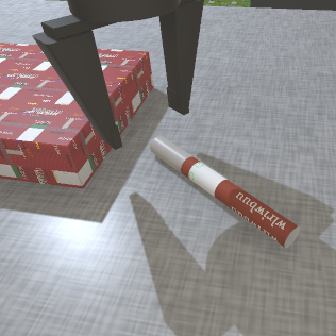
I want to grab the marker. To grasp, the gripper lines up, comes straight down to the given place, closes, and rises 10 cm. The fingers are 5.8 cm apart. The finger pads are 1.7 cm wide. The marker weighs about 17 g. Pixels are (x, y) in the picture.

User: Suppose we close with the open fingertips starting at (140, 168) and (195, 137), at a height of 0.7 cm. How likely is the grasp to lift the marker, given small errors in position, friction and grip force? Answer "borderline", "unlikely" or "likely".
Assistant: likely
